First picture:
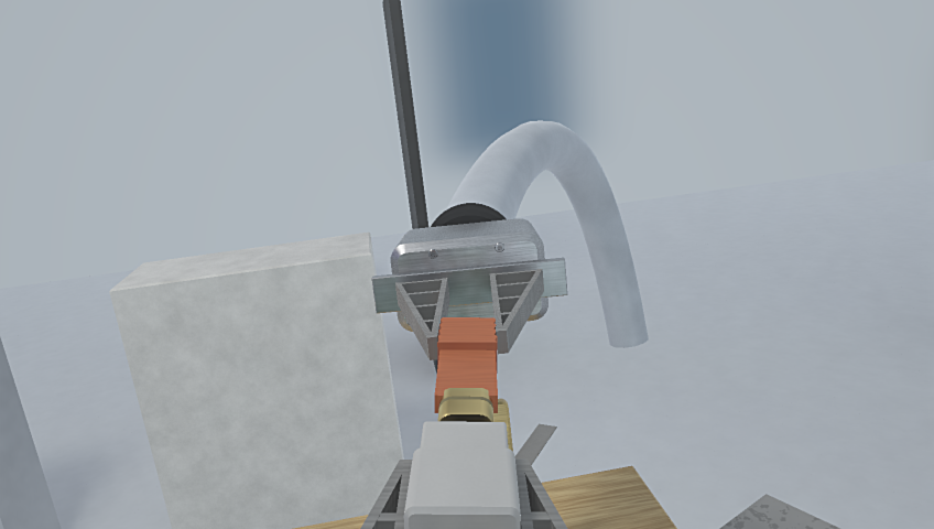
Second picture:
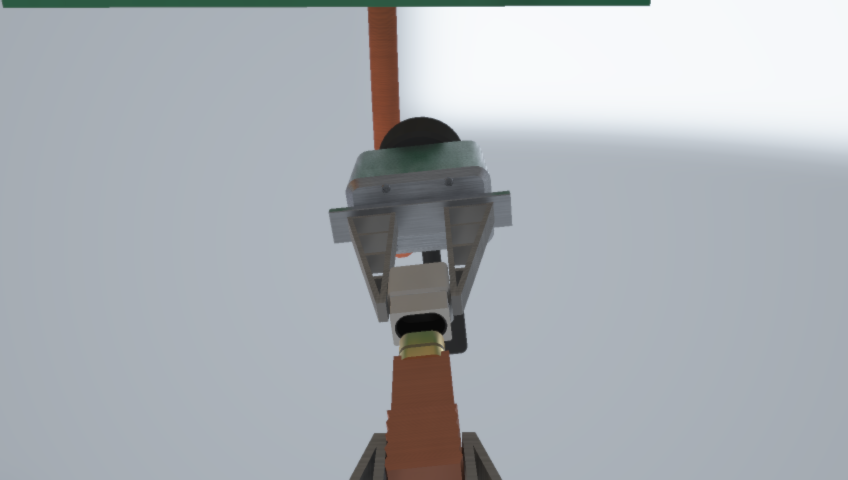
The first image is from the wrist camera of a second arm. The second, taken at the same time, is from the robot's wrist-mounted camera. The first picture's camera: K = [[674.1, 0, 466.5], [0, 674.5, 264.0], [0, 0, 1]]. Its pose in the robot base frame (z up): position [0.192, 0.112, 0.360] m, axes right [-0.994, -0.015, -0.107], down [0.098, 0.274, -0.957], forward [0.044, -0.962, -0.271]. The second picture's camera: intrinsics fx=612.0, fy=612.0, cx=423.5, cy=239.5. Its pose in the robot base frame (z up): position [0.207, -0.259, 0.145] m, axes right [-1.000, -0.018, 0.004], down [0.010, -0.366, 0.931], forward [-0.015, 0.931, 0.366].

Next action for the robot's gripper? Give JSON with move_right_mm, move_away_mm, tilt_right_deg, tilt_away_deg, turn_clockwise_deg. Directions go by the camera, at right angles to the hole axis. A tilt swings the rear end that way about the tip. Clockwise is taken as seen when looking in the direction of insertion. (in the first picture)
{"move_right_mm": -0.1, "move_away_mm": -0.2, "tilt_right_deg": 0, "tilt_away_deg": 0, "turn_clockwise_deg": 0}
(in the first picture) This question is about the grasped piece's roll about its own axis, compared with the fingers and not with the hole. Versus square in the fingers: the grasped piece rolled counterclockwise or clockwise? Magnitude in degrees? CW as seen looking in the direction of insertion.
counterclockwise, 6°
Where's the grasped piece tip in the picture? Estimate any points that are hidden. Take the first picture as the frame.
(465,426)
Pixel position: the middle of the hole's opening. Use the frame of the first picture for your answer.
(464,444)
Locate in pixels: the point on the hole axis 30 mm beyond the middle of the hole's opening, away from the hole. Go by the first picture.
(466,392)
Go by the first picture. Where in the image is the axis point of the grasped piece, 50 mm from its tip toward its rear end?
(467,352)
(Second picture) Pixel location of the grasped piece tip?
(421,340)
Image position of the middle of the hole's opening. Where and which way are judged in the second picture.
(421,327)
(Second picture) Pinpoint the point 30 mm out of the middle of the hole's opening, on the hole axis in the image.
(422,374)
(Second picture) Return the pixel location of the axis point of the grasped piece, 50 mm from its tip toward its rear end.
(424,434)
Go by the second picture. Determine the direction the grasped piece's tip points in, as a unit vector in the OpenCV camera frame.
[-0.02, -0.40, 0.92]
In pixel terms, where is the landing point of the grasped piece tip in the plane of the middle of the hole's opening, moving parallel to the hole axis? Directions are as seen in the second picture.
(421,326)
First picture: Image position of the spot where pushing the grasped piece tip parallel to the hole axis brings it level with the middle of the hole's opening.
(465,445)
